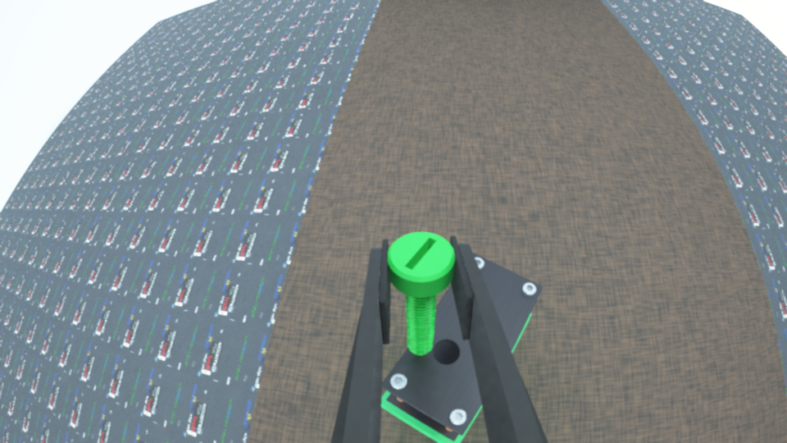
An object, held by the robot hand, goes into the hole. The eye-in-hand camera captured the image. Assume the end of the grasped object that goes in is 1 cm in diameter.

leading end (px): x=420, y=344
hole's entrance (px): x=446, y=351
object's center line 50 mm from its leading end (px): x=421, y=260
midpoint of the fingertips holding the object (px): x=419, y=257
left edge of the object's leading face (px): x=408, y=343
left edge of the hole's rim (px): x=433, y=350
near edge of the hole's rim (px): x=445, y=364
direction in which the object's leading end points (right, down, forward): [0.07, 0.75, 0.66]
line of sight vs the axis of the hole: 19°
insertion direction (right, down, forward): [0.08, 0.64, 0.77]
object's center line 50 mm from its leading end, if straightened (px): x=421, y=282
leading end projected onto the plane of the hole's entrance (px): x=420, y=352
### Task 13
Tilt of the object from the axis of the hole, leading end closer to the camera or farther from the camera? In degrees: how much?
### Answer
closer, 9°
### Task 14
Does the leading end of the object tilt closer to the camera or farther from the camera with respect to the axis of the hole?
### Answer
closer
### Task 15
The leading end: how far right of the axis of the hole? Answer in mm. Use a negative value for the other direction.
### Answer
-10.9
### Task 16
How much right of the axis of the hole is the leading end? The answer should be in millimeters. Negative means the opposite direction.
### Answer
-10.9
